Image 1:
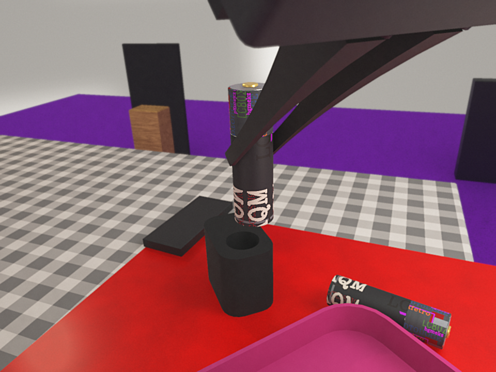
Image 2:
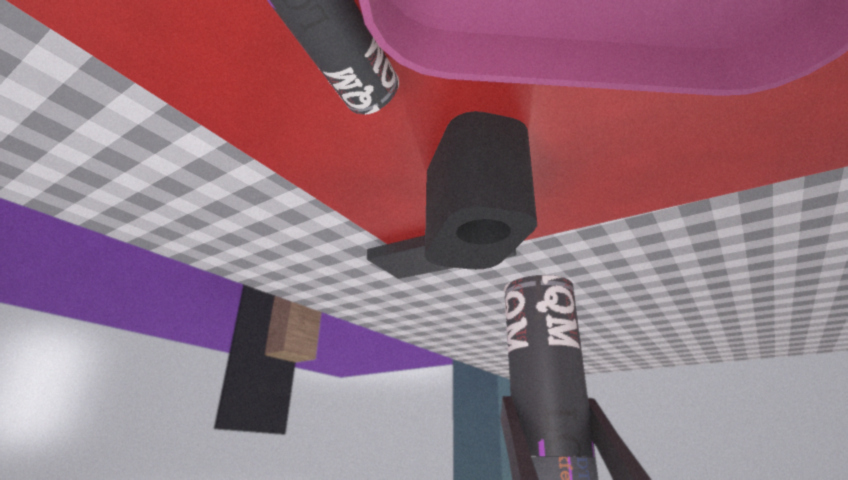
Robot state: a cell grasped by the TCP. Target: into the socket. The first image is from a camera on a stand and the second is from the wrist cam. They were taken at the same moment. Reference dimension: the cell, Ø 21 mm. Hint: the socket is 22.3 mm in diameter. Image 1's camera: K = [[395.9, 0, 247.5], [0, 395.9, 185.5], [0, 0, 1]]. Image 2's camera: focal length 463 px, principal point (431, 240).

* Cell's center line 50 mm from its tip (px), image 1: (251, 127)
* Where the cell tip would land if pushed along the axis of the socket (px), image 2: (529, 190)
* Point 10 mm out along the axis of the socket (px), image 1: (241, 227)
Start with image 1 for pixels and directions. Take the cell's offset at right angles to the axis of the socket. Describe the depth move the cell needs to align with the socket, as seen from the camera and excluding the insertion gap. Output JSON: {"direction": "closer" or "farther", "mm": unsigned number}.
{"direction": "farther", "mm": 33.1}
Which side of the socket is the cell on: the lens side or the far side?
the lens side
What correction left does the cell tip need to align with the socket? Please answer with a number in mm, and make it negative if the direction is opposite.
7.4
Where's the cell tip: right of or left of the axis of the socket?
Right
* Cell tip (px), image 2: (538, 286)
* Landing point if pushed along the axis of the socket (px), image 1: (255, 270)
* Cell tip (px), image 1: (254, 217)
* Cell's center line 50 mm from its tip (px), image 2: (555, 465)
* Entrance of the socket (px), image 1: (242, 240)
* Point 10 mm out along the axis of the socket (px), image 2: (484, 254)
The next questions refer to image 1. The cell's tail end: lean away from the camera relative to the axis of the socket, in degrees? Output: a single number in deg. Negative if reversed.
0
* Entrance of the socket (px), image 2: (483, 232)
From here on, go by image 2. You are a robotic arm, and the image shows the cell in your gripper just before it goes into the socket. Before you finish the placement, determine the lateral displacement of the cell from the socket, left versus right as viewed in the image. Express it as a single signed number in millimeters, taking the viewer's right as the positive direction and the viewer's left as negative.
+17.8 mm
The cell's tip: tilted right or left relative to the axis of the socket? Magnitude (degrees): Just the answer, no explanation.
0°
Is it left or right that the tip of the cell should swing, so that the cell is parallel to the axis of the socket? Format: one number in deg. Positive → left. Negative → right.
0
